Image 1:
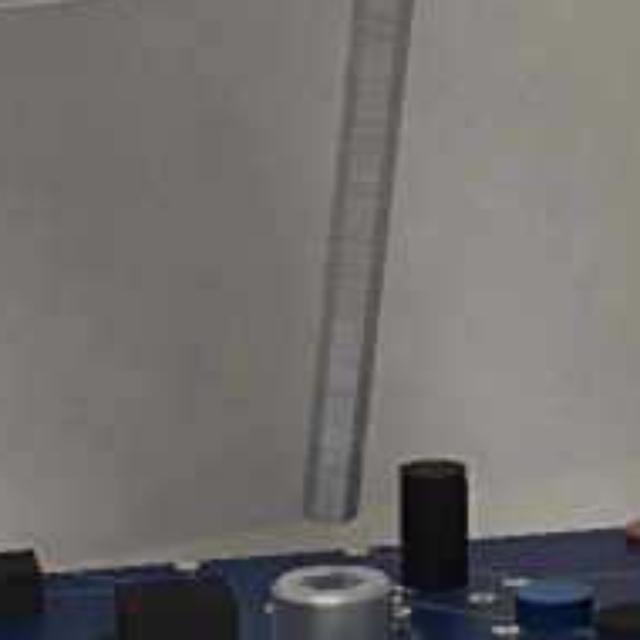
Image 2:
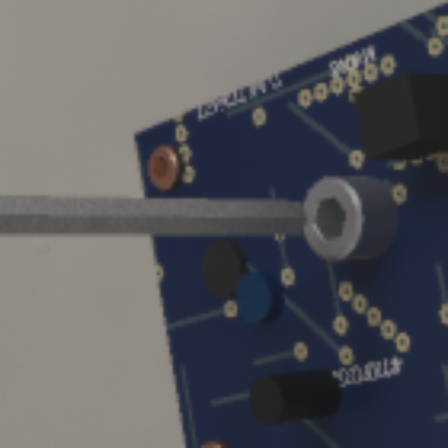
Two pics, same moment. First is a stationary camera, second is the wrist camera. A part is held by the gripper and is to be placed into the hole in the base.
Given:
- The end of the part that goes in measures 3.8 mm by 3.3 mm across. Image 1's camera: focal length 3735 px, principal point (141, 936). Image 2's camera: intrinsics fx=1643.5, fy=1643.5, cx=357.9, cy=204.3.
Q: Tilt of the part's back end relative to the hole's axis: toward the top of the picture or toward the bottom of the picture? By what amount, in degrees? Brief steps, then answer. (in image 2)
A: Tip at (297, 218)
20 mm back along its center line: (119, 216)
If it were straight, that would be at (136, 223)
The difference has a component of 7.7 px toward the top of the picture
At about 11.28 px/mm, that's 7.7 / 11.28 = 0.7 mm
Its back end leans asin(0.7 / 20) = 2° that way, so its tip points toward the bottom of the picture
So: 2 deg up

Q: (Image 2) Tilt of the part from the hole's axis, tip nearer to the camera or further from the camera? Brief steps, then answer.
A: If it were straight, the part would be seen about 45° from end-on
It's seen about 53° from end-on
Its back end leans 53 - 45 = 8° further from the camera, so its tip points nearer to the camera
So: nearer

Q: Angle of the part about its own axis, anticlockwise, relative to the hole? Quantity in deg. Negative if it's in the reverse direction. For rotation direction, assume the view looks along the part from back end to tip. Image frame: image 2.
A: -13
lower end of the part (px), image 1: (328, 516)
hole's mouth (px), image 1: (332, 580)
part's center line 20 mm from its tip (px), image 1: (359, 223)
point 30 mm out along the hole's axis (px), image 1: (320, 134)
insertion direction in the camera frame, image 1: [0.04, 0.93, 0.37]
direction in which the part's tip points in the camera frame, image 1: [-0.08, 0.91, 0.41]
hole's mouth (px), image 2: (329, 218)
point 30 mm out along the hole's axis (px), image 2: (85, 226)
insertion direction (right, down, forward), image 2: [0.68, -0.02, 0.73]
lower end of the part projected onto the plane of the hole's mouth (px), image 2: (329, 217)
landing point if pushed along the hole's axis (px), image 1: (330, 581)
